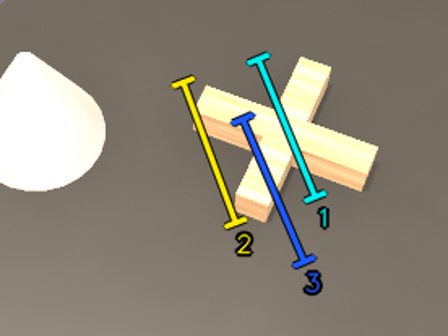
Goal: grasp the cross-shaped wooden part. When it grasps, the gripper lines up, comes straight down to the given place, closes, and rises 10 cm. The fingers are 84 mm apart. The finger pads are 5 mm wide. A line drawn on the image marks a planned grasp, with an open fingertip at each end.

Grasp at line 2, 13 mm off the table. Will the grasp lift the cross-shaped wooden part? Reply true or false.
false
